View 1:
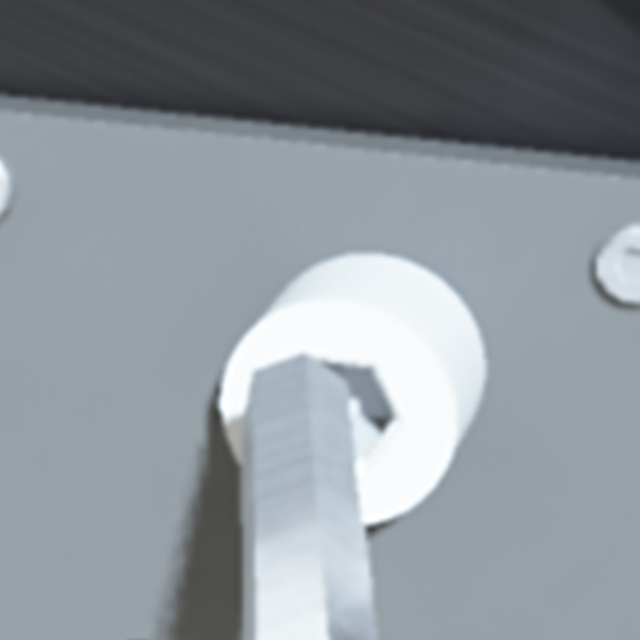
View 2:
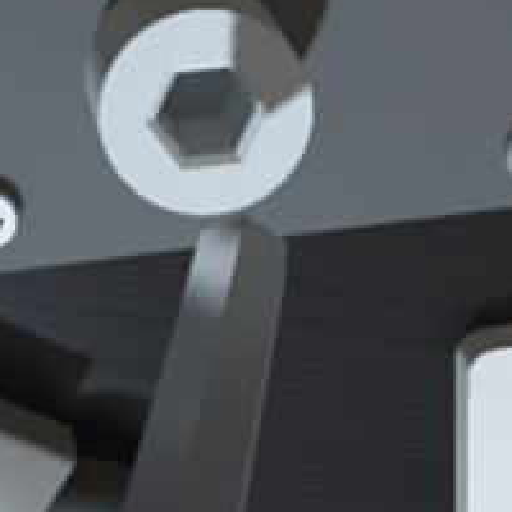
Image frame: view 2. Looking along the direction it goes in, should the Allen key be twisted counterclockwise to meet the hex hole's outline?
No.
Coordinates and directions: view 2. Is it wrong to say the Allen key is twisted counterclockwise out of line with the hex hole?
No
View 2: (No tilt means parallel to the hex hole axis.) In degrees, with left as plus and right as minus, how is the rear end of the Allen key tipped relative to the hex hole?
+16°
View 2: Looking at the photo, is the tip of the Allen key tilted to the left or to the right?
To the right.
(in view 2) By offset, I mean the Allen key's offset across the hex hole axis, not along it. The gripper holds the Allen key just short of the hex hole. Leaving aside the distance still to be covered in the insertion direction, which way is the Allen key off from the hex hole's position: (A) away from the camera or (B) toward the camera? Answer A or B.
A
